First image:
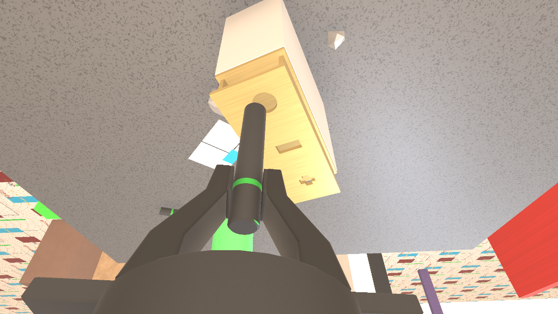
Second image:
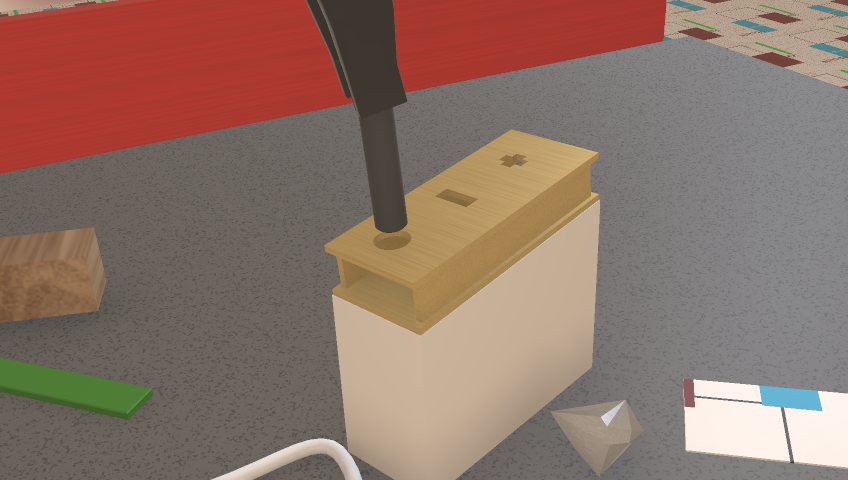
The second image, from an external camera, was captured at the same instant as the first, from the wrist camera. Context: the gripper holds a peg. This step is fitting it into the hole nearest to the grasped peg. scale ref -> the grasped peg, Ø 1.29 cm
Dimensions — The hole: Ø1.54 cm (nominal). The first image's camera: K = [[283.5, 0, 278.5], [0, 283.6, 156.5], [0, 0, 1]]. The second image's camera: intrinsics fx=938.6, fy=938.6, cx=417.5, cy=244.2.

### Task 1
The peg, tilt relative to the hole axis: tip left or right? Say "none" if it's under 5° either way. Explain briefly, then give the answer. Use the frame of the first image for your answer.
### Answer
Tip at (255, 110)
50 mm back along its center line: (248, 175)
If it were straight, that would be at (248, 175)
The difference has a component of 0.0 px left
At about 2.16 px/mm, that's 0.0 / 2.16 = 0.0 mm
Its rear end leans asin(0.0 / 50) = 0° that way
=> none
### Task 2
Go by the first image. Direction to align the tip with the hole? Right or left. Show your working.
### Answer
Tip at (255, 110), hole at (264, 103)
Gap along the axis ≈ 9.6 mm
Pushed straight in, it lands at (256, 101)
Its miss has a component of 8.5 px left
Scale that way ≈ 1.63 px/mm
Offset = 8.5 / 1.63 = 5.2 mm
=> right
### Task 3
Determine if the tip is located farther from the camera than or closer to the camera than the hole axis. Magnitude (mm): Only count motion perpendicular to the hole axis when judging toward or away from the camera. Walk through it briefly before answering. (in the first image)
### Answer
The first image: tip at (255, 110), hole at (264, 103)
The second image: tip at (391, 225), hole at (392, 239)
Let g be the gap along the axis, d the offset away from the first image's camera, and s the offset to the right in the first image
s ≈ -5.2 mm
In the first image it looks 4.8 mm out along the axis: 0.57 g + 0.82 d + 0.02 s = 4.8
In the second image it looks 5.5 mm out along the axis: 0.86 g + 0.11 d + 0.5 s = 5.5
Solving: g = 9.5 mm, d = -0.6 mm
=> 0.6 mm closer
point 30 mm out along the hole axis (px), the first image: (262, 135)
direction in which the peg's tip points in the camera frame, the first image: [0.00, -0.71, 0.70]
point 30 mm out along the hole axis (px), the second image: (382, 173)
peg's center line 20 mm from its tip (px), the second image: (385, 180)
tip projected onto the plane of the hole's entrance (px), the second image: (394, 246)
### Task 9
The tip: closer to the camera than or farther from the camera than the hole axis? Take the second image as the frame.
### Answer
closer
